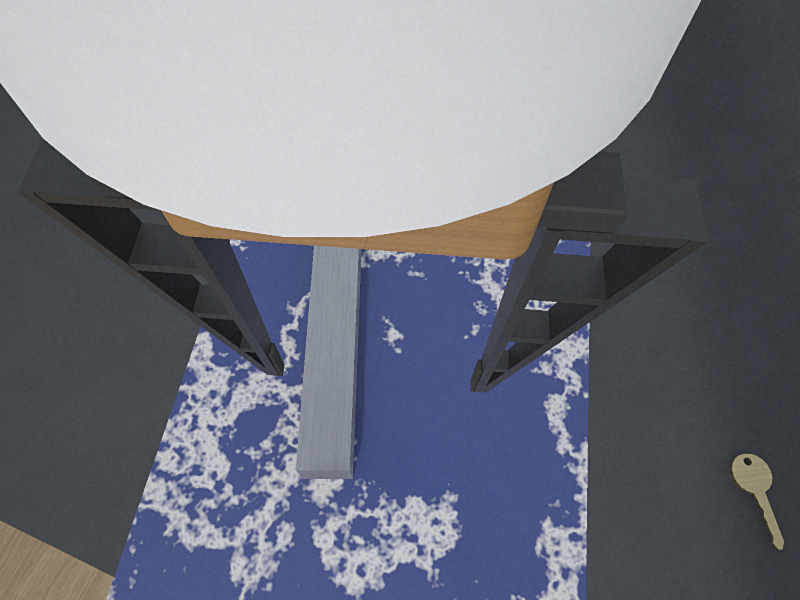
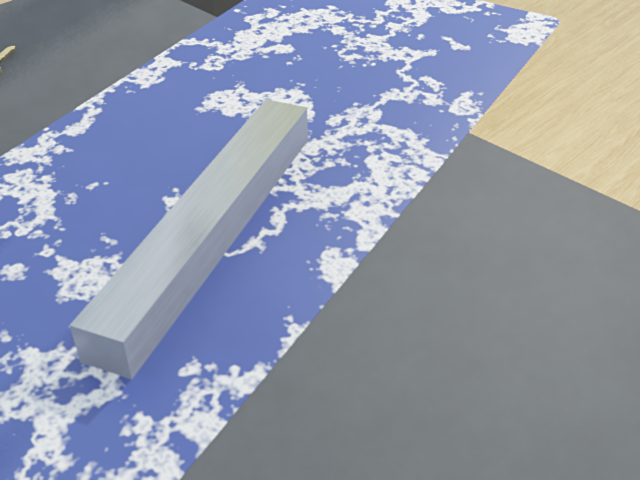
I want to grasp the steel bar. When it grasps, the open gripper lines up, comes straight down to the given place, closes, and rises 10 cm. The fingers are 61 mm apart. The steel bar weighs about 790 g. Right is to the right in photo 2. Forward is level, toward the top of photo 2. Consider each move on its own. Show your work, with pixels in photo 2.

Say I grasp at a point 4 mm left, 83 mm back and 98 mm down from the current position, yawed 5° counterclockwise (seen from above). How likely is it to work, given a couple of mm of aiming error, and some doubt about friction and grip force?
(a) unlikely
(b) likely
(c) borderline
Open fingertips: (155, 193) and (269, 221)
Their height above the table: 15 mm
Way in: clear.
The fingers overlap it by 7 mm from their tips.
Width at the pads: 24 mm
Once gripped, the pads press on it head-on.
Weight: about 790 g
Center of mass: (209, 217), 2 mm horizontally from the middle of where it's gripped
The pads can hold that.
Answer: b

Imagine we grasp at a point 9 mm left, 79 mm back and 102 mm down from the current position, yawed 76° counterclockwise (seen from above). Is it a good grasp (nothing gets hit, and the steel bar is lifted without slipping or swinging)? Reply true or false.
Open fingertips: (154, 239) and (246, 179)
Their height above the table: 12 mm
Way in: a finger hits the steel bar at (243, 161).
Answer: false

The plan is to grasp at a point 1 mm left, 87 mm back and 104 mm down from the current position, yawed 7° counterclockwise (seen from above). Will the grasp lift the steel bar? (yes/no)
Open fingertips: (161, 209) and (278, 235)
Their height above the table: 9 mm
Way in: clear.
The fingers overlap it by 13 mm from their tips.
Width at the pads: 24 mm
Once gripped, the pads press on it head-on.
Weight: about 790 g
Center of mass: (209, 217), 0 mm horizontally from the middle of where it's gripped
The pads can hold that.
Answer: yes

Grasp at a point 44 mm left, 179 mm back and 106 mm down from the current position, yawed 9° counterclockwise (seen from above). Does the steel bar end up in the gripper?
Open fingertips: (20, 354) and (157, 389)
Their height above the table: 8 mm
Way in: clear.
Between the pads: nothing. They close 5 mm to the side of it.
Answer: No.
